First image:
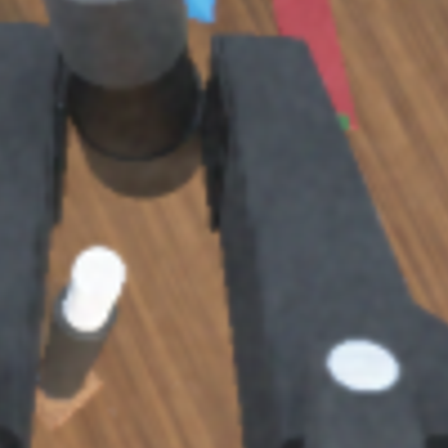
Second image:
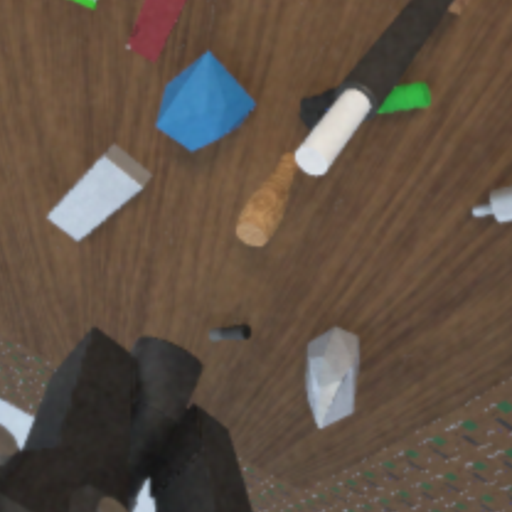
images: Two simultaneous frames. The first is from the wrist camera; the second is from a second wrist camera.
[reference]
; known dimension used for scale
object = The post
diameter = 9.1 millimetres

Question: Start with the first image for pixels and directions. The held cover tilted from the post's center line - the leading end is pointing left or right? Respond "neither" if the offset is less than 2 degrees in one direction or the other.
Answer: right
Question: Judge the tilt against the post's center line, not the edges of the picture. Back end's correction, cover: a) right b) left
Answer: a
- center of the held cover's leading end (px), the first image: [145, 140]
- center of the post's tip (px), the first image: [99, 272]
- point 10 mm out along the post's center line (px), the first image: [104, 258]
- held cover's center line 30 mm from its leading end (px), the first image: [121, 27]
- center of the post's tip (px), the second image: [311, 161]
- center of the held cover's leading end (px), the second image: [169, 353]
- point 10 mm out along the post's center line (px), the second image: [294, 183]
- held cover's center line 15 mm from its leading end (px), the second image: [140, 419]
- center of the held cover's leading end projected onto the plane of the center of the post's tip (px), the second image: [312, 161]
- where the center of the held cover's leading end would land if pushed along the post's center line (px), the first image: [98, 273]
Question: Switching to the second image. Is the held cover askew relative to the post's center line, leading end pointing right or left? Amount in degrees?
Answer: left, 11 degrees
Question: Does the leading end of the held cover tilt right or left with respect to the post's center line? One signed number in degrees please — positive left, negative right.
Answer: +11
